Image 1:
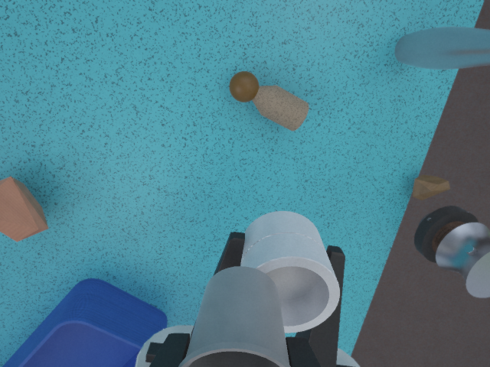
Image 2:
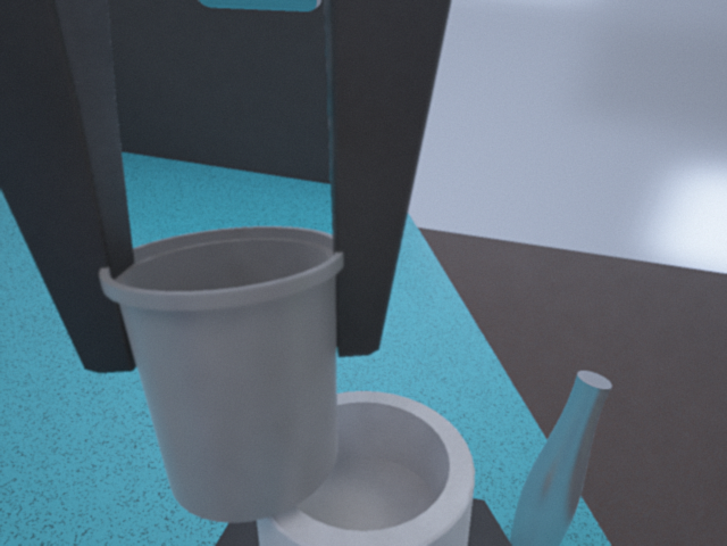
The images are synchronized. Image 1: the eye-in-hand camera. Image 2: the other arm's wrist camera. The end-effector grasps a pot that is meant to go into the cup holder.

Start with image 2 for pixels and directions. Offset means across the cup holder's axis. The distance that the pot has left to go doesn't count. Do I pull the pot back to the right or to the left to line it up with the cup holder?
right
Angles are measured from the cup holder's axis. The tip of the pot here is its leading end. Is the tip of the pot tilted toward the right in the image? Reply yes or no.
yes
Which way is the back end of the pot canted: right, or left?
It's canted left.
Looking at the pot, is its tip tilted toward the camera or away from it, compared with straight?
toward
